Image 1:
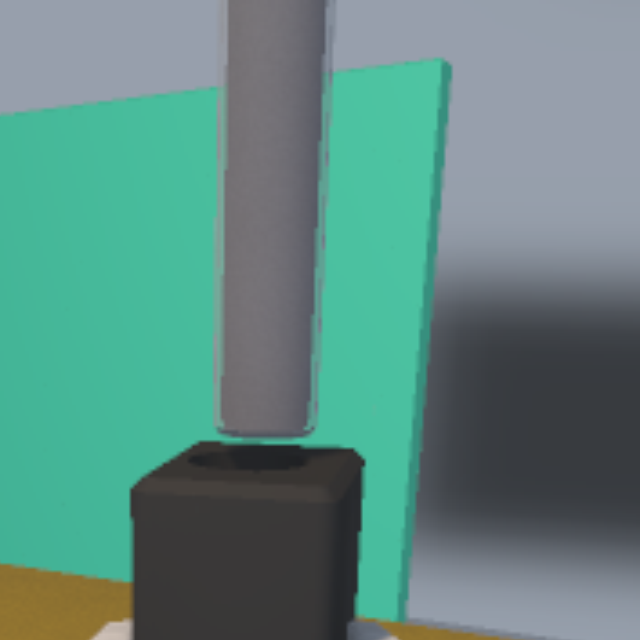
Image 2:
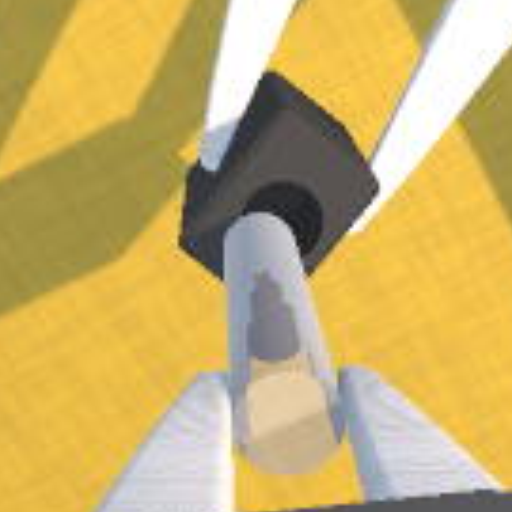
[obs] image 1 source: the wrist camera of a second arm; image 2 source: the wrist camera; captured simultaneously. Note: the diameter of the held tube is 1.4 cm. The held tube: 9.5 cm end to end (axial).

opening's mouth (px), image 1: (248, 460)
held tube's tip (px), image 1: (264, 432)
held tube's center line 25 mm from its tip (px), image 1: (270, 236)
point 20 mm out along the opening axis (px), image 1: (252, 302)
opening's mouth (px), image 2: (282, 222)
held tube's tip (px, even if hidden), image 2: (259, 247)
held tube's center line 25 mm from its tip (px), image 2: (264, 279)
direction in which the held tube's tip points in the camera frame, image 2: [0.01, -0.34, 0.94]
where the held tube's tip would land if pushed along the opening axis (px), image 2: (258, 243)
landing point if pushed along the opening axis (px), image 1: (263, 454)
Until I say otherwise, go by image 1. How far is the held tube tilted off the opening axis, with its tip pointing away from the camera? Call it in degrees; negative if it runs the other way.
1
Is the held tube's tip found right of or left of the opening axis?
right
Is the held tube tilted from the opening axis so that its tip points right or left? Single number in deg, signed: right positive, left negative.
0
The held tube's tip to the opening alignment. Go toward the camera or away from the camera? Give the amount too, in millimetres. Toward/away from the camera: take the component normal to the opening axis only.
toward, 5.8 mm
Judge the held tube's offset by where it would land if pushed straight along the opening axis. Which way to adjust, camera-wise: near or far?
Near.
